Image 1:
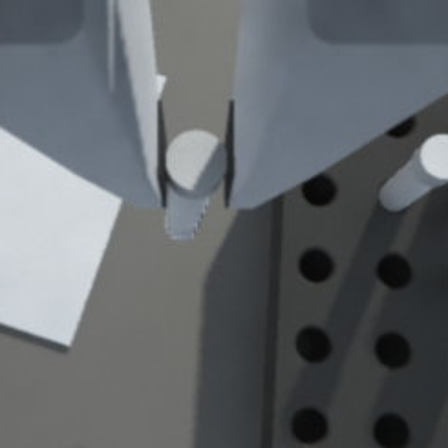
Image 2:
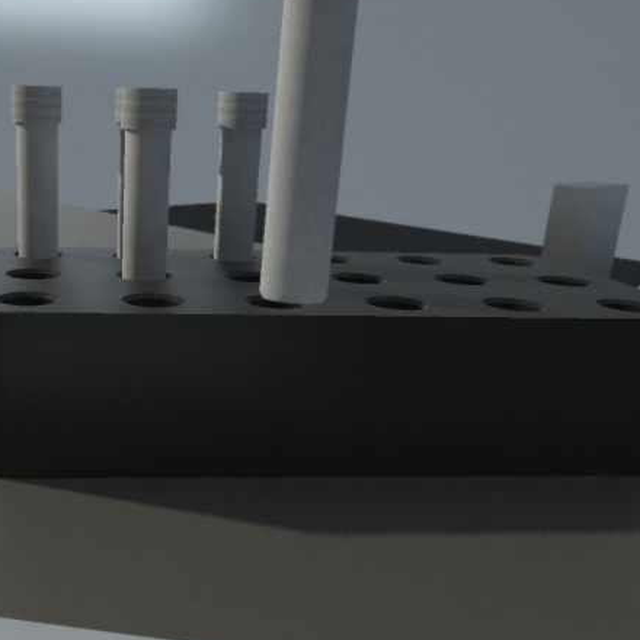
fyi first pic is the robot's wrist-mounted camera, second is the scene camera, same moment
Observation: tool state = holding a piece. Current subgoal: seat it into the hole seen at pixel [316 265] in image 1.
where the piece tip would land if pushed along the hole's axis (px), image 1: (182, 232)
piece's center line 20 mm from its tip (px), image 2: (303, 179)
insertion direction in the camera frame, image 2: [-0.03, 0.95, 0.33]
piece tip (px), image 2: (292, 298)
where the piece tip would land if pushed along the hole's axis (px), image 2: (286, 365)
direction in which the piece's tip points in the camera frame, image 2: [-0.05, 0.96, 0.26]
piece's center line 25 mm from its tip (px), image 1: (184, 211)
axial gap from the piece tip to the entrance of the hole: 12.1 mm

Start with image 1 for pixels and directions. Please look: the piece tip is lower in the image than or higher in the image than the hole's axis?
higher

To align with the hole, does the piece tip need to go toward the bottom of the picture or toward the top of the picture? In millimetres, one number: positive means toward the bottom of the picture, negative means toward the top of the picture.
12.6
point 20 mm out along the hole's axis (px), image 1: (327, 257)
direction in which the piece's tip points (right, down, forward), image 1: [-0.06, 0.13, 0.99]
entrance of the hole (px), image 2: (276, 301)
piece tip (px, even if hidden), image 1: (181, 225)

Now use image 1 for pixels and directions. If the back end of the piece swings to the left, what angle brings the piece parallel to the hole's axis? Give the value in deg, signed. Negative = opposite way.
4

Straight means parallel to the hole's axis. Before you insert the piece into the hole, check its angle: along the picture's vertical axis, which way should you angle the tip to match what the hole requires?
Down

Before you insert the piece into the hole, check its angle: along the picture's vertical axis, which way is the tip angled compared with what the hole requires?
Up
